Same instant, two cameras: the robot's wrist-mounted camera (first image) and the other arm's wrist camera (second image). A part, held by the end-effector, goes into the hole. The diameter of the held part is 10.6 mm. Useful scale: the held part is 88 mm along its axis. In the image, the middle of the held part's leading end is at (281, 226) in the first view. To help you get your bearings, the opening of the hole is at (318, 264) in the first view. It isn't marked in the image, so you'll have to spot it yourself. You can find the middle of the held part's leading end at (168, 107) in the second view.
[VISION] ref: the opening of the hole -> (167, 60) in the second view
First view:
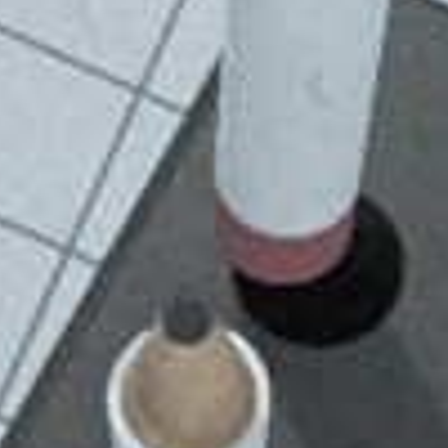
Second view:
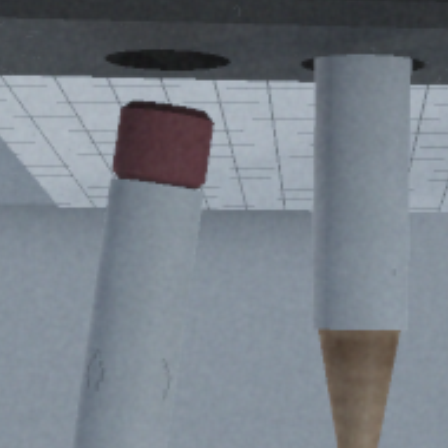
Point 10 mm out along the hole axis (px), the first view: (324, 221)
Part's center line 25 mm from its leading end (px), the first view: (300, 60)
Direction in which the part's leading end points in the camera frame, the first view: [-0.07, 0.40, 0.91]
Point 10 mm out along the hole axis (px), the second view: (166, 151)
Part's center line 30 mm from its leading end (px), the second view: (130, 372)
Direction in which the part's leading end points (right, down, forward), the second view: [0.14, -0.99, 0.00]
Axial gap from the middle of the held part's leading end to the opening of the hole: 4.7 mm
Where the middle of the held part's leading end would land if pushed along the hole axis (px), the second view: (169, 65)
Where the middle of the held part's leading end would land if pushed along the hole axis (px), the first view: (279, 246)
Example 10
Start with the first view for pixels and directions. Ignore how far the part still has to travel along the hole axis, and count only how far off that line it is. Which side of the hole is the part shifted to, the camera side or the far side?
The far side, 1.1 mm.
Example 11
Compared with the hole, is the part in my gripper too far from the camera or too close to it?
It's too far from the camera.
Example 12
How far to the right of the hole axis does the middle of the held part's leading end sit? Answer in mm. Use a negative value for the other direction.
-3.2
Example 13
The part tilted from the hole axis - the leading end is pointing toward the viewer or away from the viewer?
Toward
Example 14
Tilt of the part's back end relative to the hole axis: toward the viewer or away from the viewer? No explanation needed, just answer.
Away
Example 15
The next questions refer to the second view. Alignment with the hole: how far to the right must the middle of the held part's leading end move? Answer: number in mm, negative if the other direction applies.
-0.2
